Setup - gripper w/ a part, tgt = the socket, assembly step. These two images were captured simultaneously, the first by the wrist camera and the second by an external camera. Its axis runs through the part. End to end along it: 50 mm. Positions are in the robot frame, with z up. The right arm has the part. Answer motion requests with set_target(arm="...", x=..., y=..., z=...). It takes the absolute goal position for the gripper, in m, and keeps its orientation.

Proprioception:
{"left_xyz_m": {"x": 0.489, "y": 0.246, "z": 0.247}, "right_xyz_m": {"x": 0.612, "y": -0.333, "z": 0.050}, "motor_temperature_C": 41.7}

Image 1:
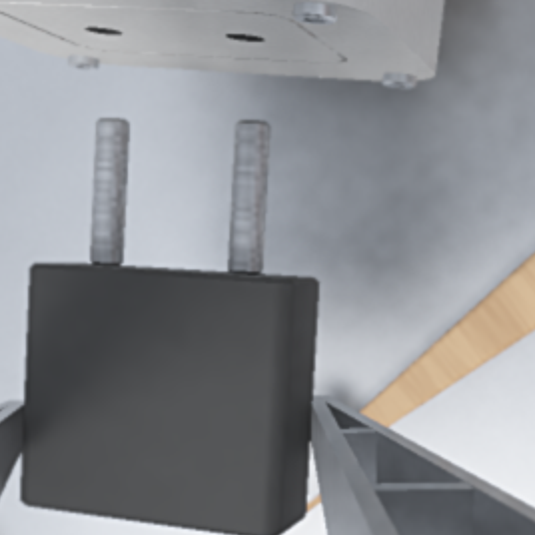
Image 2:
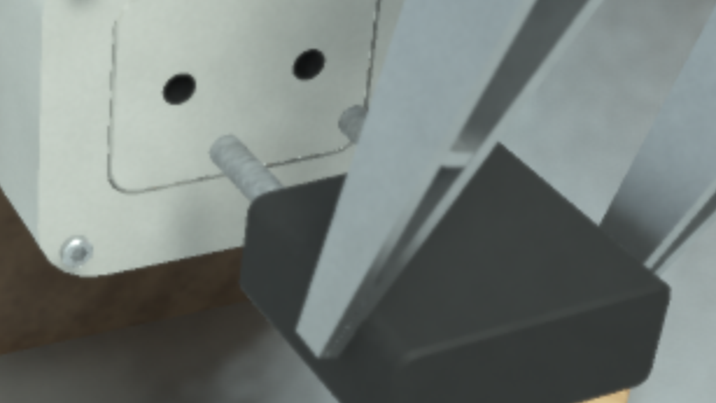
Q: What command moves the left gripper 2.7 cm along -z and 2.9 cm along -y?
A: set_target(arm="left", x=0.489, y=0.217, z=0.220)
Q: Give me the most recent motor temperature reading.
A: 41.7 C
